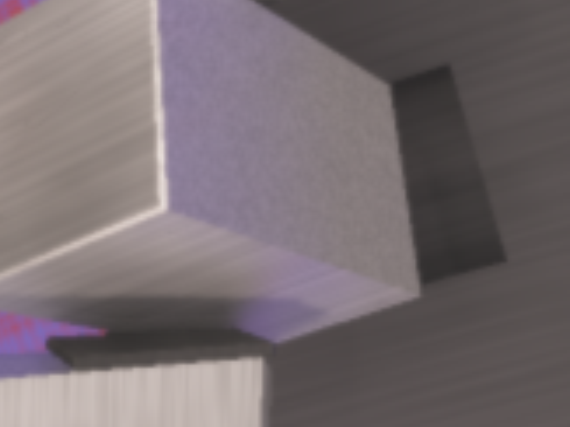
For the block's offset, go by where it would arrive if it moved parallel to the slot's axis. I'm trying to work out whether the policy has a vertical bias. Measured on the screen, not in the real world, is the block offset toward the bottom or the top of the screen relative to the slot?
Bottom

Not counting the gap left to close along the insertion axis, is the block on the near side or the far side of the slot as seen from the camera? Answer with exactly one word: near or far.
far

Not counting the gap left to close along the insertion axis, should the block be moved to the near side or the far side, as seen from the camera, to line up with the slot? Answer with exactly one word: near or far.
near

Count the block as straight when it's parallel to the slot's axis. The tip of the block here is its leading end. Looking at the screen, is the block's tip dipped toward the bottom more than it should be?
Yes

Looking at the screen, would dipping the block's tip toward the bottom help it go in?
No

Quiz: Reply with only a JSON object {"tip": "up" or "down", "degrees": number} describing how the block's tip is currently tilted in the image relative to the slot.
{"tip": "down", "degrees": 17.0}

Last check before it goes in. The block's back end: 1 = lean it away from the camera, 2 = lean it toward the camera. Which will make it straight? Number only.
2

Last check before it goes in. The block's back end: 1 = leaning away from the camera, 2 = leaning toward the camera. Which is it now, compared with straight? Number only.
1

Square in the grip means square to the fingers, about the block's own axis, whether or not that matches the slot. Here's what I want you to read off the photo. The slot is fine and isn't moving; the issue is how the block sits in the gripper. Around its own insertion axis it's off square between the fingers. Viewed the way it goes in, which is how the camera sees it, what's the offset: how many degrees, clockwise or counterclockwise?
20.6 degrees counterclockwise
